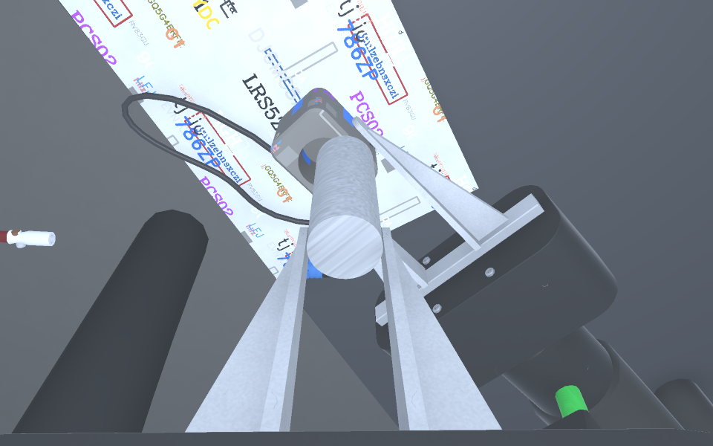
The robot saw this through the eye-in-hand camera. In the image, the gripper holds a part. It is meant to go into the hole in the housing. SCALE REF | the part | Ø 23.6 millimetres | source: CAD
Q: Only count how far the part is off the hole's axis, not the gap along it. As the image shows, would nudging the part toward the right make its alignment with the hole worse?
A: Yes
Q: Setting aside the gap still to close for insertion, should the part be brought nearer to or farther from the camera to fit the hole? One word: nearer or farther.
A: farther
